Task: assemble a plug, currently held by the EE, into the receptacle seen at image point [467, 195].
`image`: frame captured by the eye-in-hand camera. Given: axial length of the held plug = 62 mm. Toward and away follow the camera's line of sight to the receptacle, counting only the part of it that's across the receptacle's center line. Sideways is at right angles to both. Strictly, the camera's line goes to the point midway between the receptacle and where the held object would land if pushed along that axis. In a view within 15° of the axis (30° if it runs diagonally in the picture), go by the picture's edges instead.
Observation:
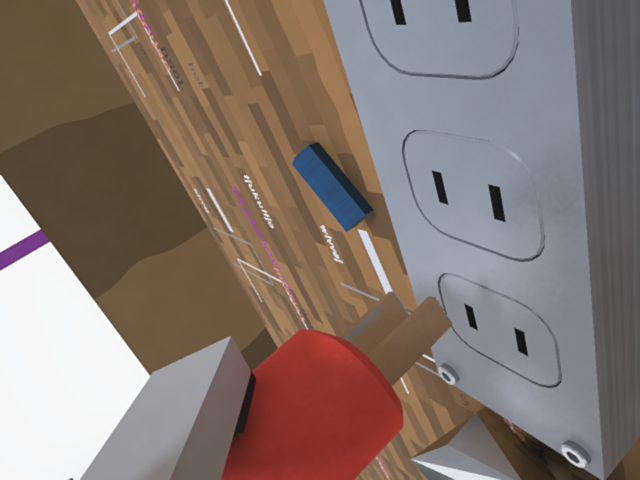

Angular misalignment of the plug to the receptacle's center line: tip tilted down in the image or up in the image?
up
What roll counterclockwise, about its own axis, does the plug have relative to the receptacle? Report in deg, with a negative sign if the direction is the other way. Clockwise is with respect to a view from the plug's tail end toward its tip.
21
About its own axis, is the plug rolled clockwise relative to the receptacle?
no
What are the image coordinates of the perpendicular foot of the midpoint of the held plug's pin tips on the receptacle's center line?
[406, 243]
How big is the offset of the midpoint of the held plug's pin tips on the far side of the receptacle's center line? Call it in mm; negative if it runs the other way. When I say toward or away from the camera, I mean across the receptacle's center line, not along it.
12
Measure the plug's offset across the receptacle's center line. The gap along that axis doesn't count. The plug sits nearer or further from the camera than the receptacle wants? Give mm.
Further, 12 mm.
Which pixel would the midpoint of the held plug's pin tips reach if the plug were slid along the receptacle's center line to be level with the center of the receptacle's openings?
[474, 258]
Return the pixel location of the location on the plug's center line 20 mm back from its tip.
[342, 380]
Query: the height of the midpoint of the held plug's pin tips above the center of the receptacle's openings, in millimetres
15 mm
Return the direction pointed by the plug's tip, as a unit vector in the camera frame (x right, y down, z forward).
[0.72, -0.59, 0.35]
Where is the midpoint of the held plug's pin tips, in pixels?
[420, 305]
